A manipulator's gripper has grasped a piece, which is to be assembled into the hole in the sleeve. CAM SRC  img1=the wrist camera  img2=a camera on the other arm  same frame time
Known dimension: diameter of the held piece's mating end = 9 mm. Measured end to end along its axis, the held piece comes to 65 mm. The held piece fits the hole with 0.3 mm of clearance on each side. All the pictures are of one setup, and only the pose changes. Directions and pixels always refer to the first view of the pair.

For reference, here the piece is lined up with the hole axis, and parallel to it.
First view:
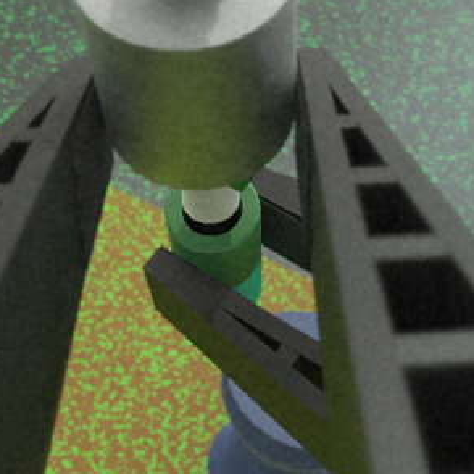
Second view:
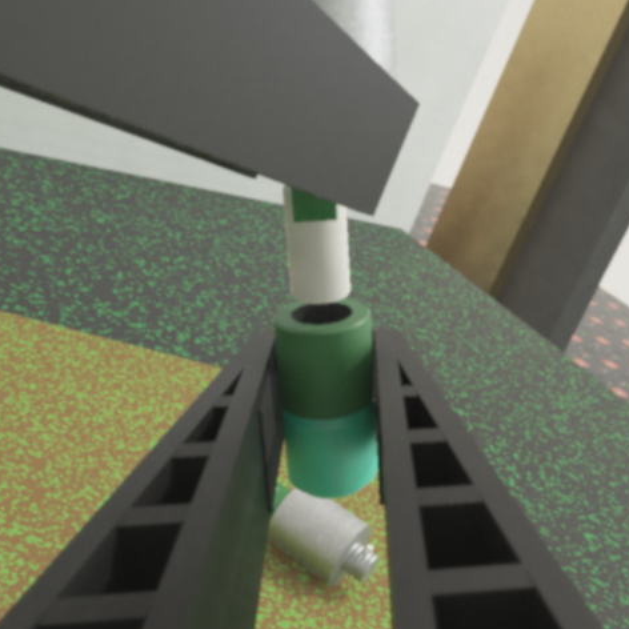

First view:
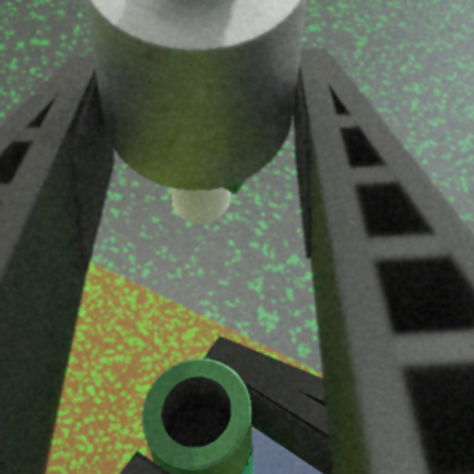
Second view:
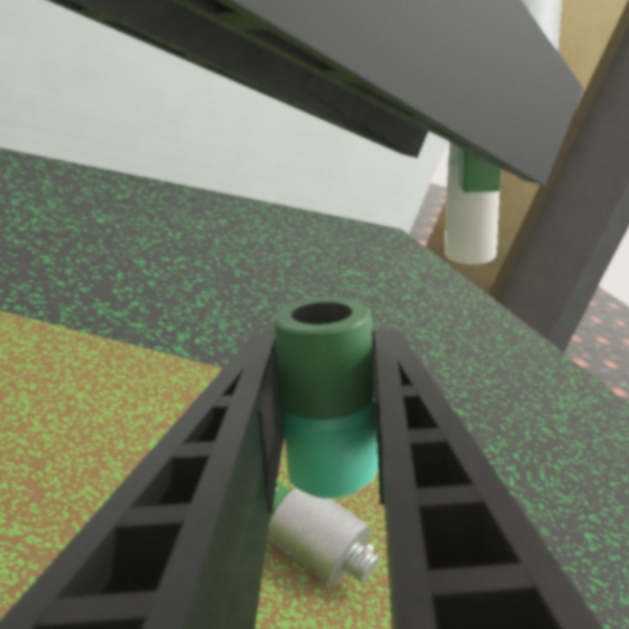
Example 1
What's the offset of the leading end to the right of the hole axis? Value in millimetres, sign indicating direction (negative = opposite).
+4.6
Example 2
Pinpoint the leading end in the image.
[201, 199]

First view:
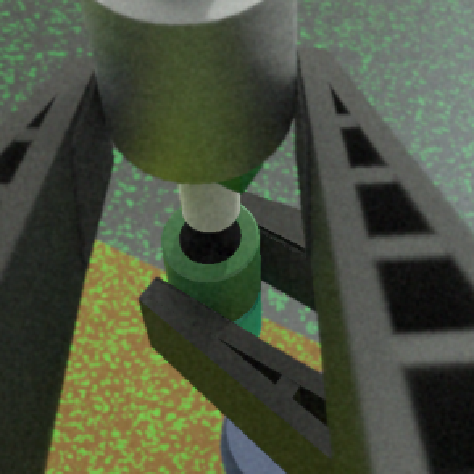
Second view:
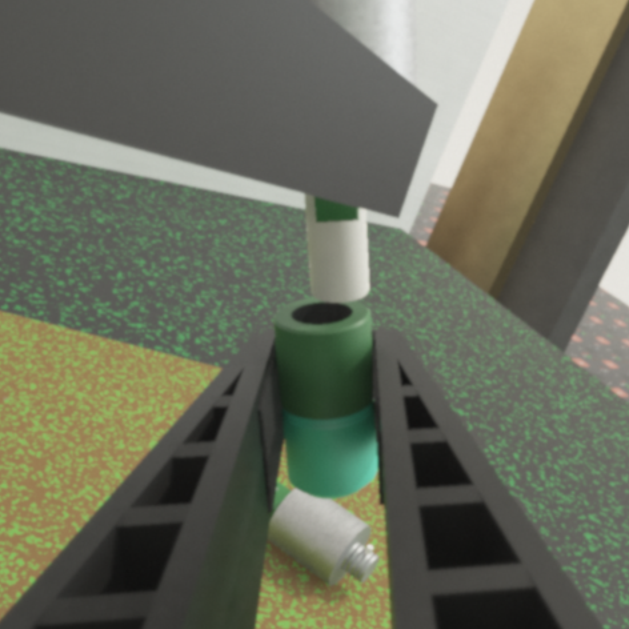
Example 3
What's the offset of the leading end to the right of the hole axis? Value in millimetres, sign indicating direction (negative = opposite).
+0.6
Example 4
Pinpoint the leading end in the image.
[211, 208]
